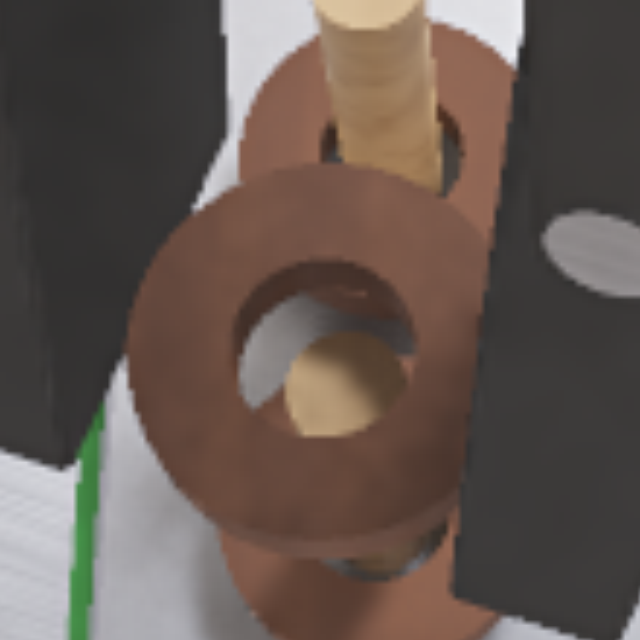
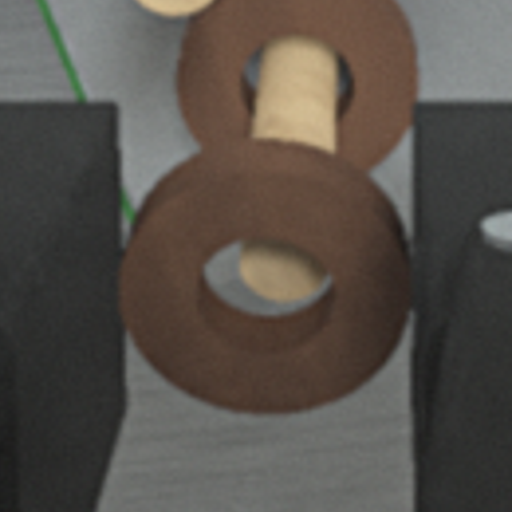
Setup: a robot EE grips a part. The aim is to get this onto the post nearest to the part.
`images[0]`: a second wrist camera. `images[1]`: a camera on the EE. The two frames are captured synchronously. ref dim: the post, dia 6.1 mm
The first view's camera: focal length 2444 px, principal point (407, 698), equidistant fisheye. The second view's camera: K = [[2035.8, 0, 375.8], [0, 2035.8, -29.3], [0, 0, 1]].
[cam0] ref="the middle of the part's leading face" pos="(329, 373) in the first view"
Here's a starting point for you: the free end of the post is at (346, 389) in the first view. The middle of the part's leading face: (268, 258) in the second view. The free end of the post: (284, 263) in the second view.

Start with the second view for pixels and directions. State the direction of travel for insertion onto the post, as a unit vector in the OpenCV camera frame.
[0.00, -0.43, 0.90]
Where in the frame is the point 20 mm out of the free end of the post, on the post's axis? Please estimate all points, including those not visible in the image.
(270, 452)
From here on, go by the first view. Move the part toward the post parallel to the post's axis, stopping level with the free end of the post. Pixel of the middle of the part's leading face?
(330, 374)
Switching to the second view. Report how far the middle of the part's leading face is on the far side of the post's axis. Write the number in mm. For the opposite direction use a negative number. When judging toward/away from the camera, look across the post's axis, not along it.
0
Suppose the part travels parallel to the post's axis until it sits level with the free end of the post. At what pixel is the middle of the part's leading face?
(268, 257)
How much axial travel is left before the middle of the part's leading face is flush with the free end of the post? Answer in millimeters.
0 mm
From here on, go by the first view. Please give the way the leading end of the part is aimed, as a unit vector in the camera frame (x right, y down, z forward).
[0.05, 0.16, 0.99]
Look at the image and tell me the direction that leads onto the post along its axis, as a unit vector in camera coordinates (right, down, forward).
[0.05, 0.16, 0.99]
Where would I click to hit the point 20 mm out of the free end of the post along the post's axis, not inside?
(313, 254)
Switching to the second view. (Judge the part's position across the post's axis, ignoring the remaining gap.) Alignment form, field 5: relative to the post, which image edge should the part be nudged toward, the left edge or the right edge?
Right edge
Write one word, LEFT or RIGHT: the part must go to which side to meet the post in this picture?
RIGHT
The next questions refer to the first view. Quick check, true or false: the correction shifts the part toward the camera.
True
